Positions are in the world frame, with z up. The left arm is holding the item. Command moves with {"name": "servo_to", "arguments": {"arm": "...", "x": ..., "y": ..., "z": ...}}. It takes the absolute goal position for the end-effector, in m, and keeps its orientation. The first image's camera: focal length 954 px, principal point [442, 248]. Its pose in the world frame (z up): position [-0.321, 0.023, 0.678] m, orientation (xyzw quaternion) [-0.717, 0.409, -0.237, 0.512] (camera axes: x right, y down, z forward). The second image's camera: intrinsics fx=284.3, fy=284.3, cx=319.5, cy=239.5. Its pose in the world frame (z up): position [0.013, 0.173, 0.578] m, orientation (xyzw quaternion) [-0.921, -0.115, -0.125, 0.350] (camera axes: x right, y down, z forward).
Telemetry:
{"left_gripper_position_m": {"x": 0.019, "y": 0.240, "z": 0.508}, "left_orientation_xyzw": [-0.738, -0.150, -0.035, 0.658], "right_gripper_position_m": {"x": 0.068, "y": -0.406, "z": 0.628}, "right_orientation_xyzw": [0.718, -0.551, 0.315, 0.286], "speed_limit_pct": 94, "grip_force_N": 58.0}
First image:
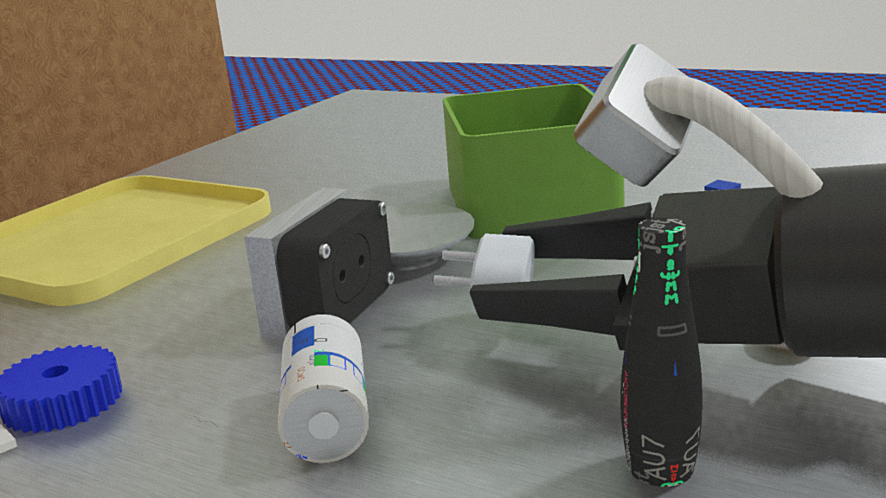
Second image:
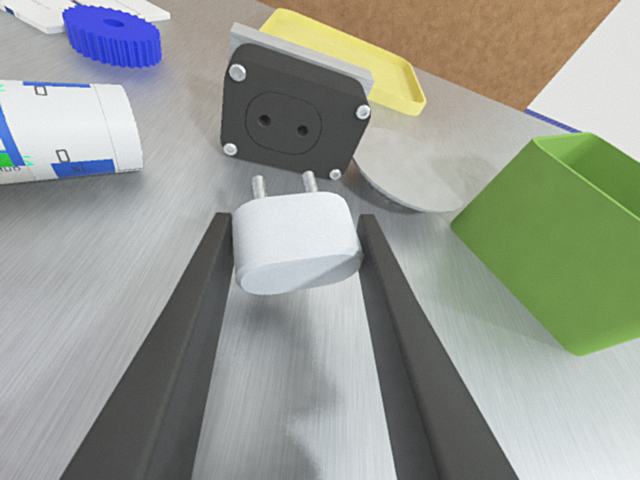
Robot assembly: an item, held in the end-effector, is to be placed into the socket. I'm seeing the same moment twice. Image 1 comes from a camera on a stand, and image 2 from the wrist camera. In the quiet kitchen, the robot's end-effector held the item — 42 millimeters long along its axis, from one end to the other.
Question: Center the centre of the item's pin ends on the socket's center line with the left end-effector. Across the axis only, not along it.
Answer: {"name": "servo_to", "arguments": {"arm": "left", "x": 0.019, "y": 0.240, "z": 0.503}}
